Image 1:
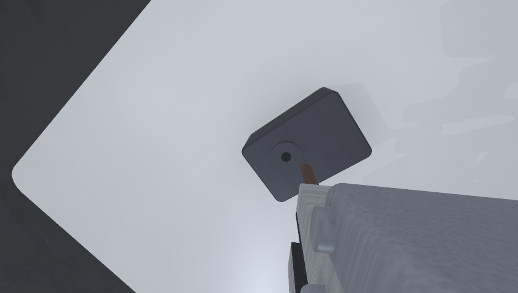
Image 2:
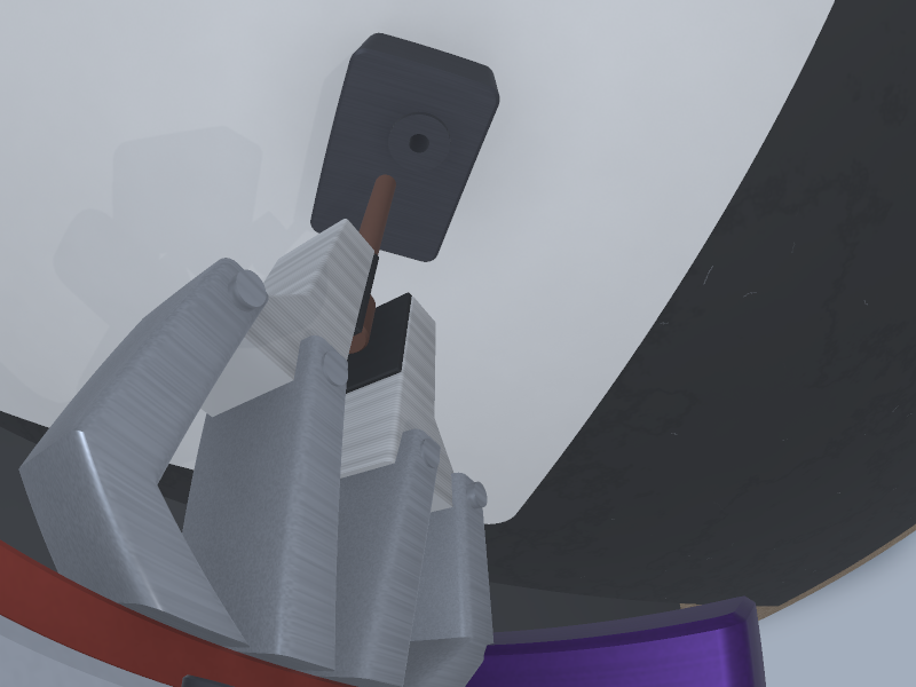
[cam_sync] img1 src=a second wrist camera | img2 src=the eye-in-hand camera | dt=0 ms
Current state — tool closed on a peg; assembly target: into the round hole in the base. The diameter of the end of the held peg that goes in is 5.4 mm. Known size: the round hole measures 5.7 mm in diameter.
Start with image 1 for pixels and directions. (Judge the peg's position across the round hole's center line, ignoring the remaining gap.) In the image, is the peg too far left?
No
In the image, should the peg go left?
Yes
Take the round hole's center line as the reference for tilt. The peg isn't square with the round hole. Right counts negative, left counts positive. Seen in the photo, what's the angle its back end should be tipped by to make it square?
2.9°
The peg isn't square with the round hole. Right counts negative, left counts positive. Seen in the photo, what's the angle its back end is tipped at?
-2.9°
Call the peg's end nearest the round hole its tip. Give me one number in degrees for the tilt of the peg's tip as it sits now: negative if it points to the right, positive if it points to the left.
+2.9°
